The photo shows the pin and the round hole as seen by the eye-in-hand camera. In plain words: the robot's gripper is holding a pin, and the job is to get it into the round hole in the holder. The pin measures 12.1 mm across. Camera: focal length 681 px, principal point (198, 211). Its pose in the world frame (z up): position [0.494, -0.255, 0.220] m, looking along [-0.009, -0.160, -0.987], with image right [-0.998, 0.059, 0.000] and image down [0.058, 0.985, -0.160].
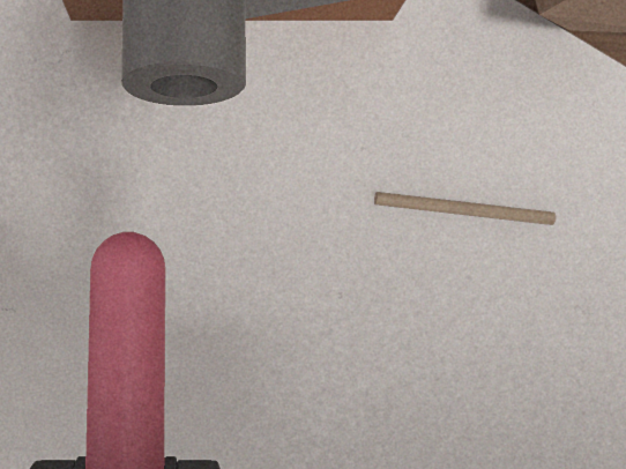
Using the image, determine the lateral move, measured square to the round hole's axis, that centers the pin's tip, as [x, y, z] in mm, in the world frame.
[-8.6, 0.5, -11.4]
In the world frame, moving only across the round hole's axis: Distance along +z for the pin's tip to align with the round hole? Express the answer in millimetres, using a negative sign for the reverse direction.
-11.4
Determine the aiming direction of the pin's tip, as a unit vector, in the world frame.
[-0.06, -1.00, 0.01]
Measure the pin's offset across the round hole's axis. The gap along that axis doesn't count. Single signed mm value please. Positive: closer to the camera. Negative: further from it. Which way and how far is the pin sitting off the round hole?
10.8
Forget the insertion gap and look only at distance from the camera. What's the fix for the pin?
Move it away from the camera.
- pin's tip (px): (128, 232)
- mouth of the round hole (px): (184, 87)
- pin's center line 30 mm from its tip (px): (125, 423)
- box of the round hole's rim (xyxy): [150, 75, 217, 97]
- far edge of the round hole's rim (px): (182, 97)
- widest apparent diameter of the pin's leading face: 15 px
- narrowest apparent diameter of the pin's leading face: 2 px
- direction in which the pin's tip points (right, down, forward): [0.00, -0.99, 0.16]
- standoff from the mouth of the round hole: 28.7 mm
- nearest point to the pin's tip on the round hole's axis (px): (183, 240)
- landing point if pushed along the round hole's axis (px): (131, 64)
